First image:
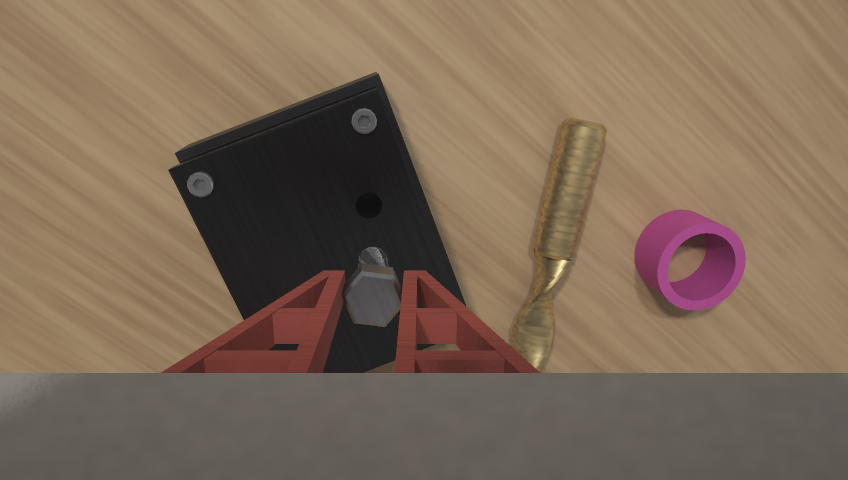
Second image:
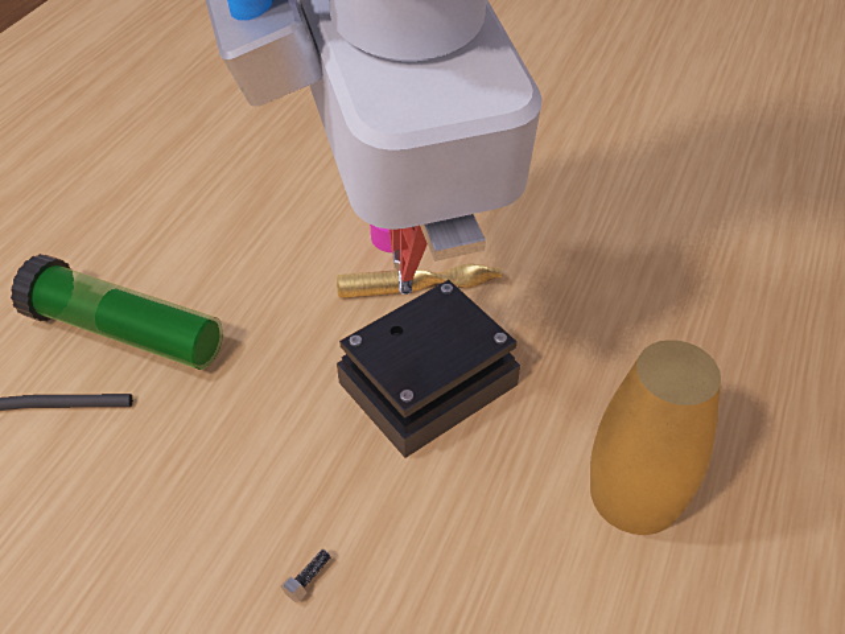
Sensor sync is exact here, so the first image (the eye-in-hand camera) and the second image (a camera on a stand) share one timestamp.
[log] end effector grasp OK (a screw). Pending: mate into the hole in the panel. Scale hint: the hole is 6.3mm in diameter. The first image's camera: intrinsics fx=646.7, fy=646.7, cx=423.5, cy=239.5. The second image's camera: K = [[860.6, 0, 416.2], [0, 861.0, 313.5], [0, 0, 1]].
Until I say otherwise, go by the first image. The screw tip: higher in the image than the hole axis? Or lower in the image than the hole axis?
lower
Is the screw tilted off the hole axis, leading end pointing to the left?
no
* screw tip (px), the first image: (373, 260)
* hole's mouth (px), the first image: (368, 205)
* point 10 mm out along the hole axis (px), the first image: (370, 216)
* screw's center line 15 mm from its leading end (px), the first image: (373, 285)
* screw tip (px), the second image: (405, 289)
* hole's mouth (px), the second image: (396, 330)
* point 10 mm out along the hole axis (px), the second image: (396, 316)
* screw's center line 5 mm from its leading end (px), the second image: (405, 282)
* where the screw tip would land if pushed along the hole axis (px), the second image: (406, 329)
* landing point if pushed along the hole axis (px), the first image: (368, 225)
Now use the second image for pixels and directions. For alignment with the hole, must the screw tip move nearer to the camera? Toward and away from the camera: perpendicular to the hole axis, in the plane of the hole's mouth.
yes
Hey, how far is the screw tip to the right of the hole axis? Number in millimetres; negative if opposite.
4.8
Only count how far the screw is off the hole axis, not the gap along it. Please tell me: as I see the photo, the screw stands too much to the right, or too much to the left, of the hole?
Too much to the right
